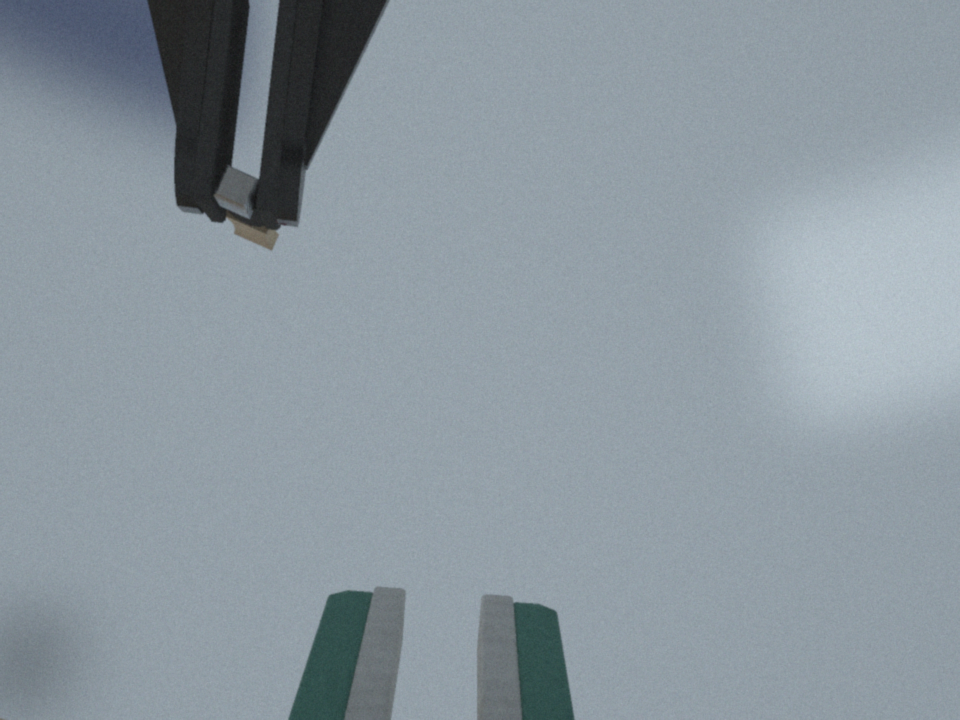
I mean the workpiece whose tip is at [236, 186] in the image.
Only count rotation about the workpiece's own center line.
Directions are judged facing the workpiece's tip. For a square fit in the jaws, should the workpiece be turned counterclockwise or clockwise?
counterclockwise
